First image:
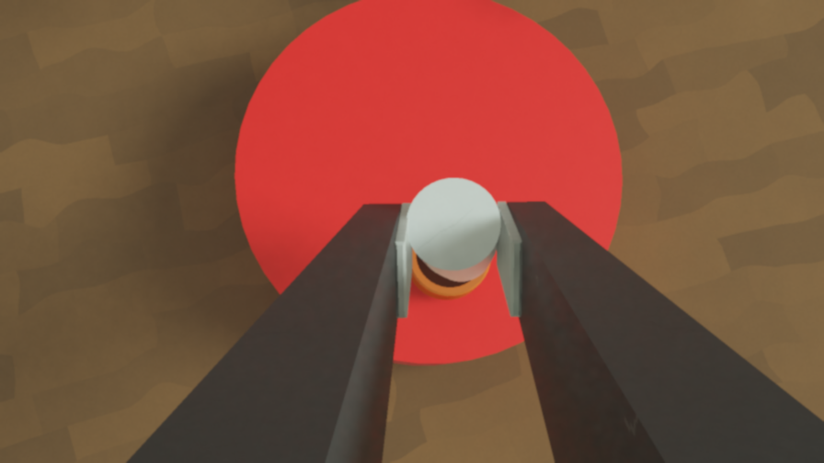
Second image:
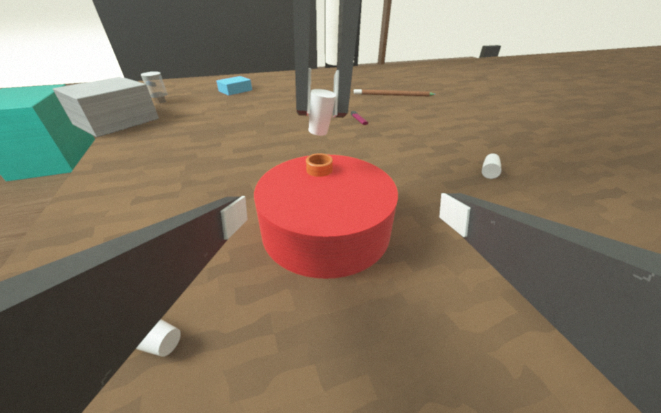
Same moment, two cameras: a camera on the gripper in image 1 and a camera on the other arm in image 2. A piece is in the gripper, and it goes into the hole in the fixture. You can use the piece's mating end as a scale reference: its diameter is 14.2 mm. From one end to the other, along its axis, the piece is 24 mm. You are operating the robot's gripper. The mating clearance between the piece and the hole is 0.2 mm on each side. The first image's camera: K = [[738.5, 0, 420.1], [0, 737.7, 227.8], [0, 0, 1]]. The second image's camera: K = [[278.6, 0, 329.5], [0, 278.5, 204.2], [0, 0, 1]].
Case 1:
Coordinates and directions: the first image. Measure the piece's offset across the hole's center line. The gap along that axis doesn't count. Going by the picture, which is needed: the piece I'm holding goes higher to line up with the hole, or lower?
higher
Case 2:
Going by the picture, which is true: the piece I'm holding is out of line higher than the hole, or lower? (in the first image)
lower
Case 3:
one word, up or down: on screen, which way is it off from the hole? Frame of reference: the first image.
down
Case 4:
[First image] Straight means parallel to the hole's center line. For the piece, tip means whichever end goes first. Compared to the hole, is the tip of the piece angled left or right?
Right.
